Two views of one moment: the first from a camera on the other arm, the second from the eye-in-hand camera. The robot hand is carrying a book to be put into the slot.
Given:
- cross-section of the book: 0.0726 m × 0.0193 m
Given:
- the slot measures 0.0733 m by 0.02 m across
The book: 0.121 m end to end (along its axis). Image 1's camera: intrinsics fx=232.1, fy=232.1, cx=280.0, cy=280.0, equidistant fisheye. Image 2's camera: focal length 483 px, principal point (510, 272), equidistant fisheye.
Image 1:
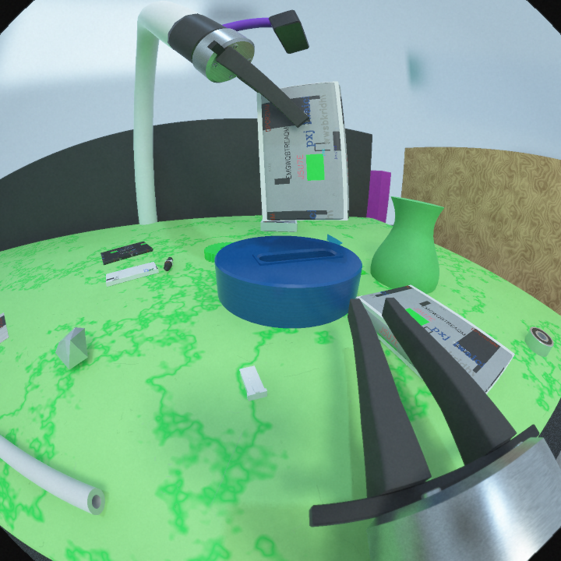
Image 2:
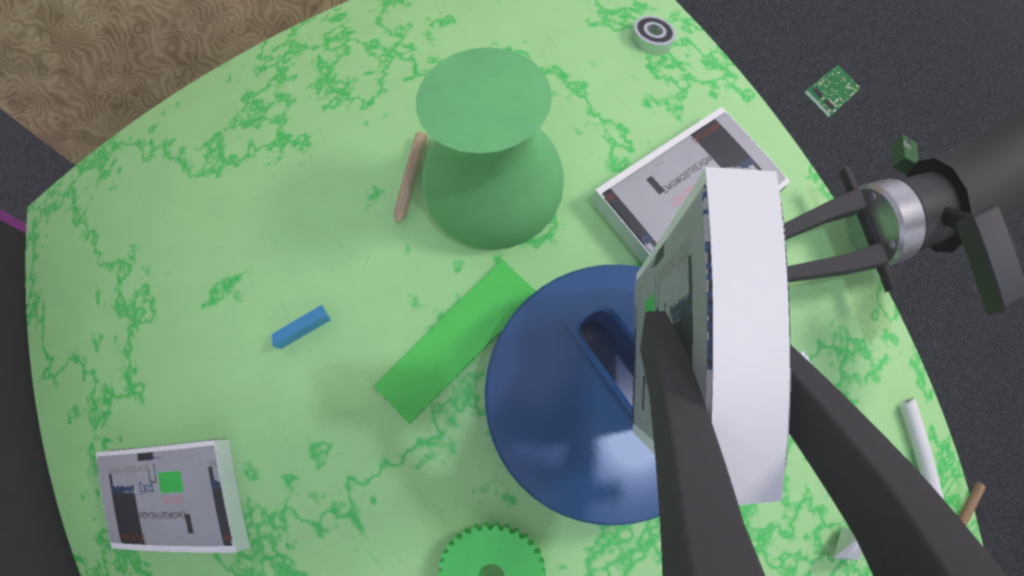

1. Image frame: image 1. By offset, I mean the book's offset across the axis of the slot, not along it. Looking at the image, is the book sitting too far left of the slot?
No

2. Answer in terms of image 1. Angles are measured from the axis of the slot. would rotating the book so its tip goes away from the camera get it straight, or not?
yes

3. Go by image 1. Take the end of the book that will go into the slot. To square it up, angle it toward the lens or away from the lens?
Away from the lens

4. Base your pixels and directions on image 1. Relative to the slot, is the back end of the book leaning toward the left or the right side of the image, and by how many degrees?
Toward the left side, 5 degrees

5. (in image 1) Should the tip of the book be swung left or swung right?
It should be swung left.

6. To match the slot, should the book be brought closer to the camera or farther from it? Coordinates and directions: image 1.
Farther

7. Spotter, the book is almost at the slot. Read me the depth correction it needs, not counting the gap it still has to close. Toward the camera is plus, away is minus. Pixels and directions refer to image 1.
-4.2 mm

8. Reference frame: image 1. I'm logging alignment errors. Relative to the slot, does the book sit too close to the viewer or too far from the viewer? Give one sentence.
It sits too close to the viewer.
